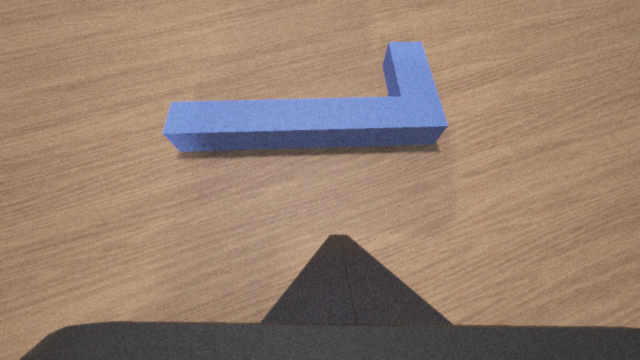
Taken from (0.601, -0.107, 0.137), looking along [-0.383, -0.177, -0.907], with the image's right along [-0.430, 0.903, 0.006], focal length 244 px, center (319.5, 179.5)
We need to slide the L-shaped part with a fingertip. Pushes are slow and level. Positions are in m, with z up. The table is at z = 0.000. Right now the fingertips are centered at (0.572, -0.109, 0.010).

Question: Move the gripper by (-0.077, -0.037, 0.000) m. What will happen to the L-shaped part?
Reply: It slides along with almost no turn.
